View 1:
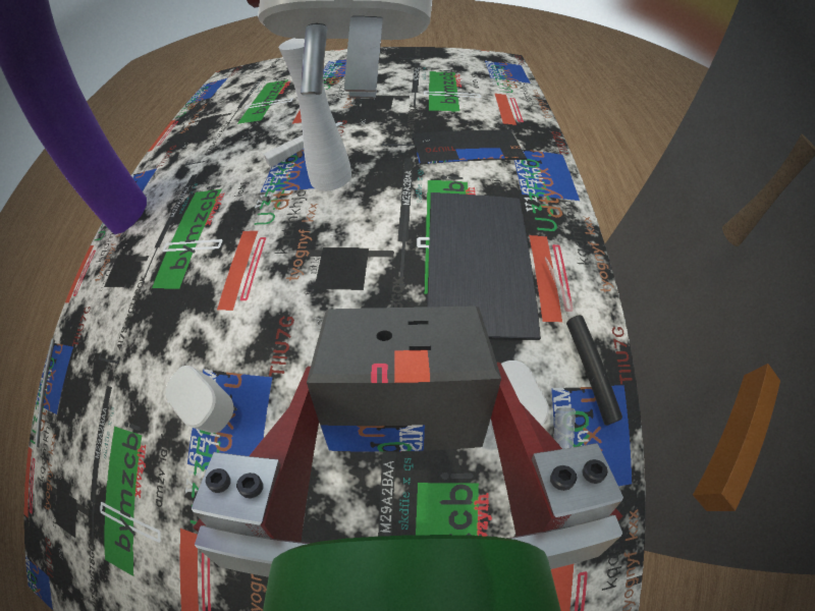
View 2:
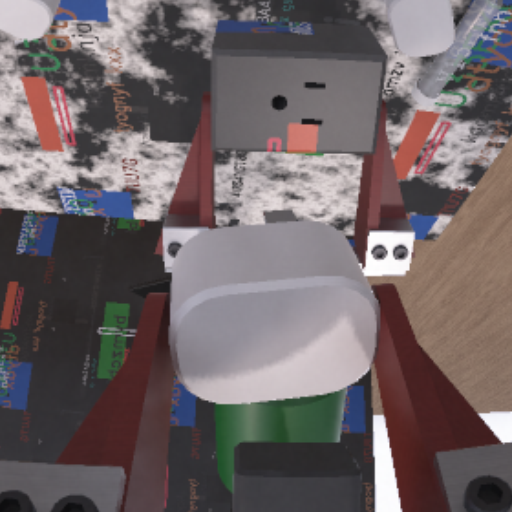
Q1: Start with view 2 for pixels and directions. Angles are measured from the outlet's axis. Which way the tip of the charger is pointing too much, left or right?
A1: It points too much to the left.
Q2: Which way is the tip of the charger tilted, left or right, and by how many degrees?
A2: Left, 5.7 degrees
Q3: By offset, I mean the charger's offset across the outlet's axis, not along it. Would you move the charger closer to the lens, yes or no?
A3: Yes
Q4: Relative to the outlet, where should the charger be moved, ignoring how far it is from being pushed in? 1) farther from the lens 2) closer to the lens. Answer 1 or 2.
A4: 2
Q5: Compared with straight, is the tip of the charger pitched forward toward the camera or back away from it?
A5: The tip is pitched back away from the camera.
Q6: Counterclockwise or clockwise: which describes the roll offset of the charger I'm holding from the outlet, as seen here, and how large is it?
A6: Counterclockwise, 3.7°.
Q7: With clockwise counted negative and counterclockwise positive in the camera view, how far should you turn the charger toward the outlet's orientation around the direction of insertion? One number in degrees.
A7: -3.7°
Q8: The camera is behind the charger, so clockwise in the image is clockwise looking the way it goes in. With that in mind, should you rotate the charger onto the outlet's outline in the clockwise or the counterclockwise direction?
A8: Rotate it in the clockwise direction.
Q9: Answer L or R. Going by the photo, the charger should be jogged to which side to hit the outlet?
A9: R
